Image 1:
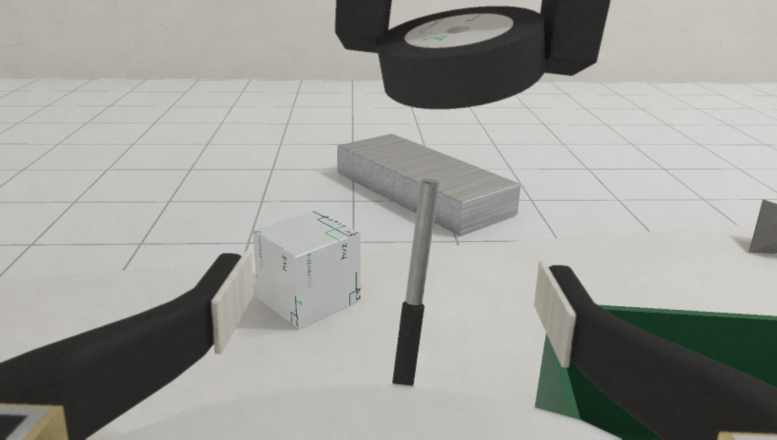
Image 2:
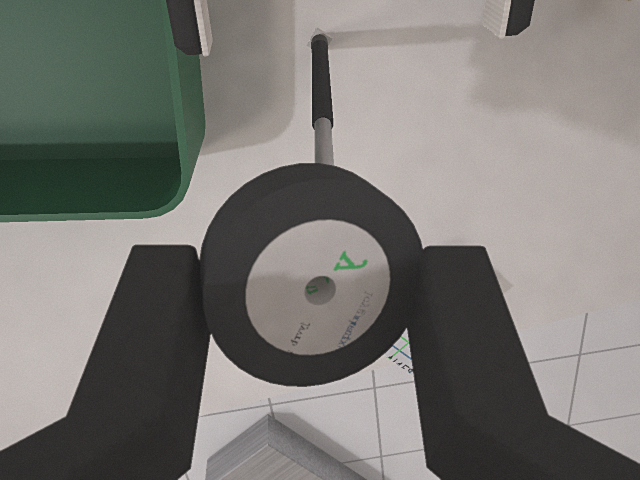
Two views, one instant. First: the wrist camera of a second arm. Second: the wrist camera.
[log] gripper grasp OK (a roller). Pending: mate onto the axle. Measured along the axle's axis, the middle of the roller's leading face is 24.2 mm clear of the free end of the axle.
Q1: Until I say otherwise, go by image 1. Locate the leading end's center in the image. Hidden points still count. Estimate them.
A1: [463, 78]

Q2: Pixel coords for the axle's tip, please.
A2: [430, 180]

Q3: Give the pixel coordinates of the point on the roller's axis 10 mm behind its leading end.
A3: [458, 34]

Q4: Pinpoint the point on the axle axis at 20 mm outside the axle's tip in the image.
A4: [441, 95]

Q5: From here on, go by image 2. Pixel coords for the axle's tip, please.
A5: [325, 189]

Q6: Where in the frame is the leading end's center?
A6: [303, 262]

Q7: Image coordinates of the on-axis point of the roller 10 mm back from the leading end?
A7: [318, 287]

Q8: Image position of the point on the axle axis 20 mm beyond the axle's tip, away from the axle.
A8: [327, 247]

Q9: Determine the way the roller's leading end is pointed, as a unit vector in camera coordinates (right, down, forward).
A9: [-0.27, -0.36, 0.89]

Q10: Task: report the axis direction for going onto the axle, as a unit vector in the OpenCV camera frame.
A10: [-0.01, -0.61, 0.79]

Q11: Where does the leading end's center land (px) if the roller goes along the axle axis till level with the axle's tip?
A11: [304, 189]

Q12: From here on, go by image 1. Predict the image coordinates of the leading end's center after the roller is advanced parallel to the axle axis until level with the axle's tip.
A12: [448, 182]

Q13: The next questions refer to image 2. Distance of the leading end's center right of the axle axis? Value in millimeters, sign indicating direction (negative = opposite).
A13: -4.4

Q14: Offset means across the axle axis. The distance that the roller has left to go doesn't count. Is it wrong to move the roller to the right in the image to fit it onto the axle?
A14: No

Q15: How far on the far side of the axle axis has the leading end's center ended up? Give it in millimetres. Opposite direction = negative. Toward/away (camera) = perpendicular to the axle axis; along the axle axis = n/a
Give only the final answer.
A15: -0.1

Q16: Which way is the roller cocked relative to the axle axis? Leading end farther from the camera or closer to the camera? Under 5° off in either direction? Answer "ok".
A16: Farther

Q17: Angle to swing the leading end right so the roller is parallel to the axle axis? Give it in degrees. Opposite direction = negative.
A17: +15

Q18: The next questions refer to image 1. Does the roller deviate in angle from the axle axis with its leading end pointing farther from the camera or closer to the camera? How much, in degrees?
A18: Farther, 16°
